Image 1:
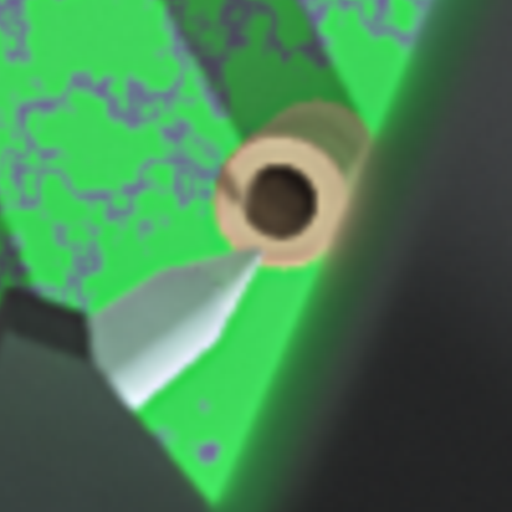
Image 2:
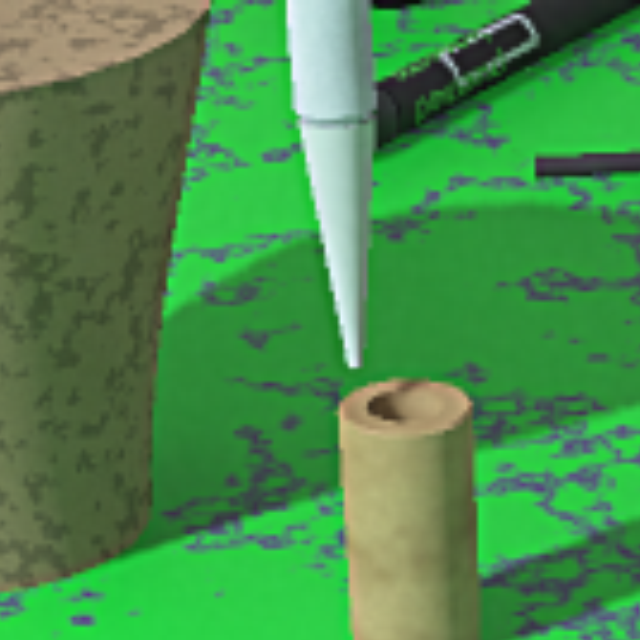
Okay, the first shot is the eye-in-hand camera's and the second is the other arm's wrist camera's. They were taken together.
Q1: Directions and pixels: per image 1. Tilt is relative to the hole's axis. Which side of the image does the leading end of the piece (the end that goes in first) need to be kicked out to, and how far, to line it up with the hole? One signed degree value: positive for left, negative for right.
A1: 5°
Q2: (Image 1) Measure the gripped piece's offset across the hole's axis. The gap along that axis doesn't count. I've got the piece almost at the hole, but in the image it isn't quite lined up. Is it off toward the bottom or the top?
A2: bottom
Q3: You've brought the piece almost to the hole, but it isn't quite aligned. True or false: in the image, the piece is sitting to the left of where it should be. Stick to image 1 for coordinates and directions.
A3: True
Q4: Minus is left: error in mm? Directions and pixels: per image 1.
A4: -1.8 mm
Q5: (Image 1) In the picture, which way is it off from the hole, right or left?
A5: left
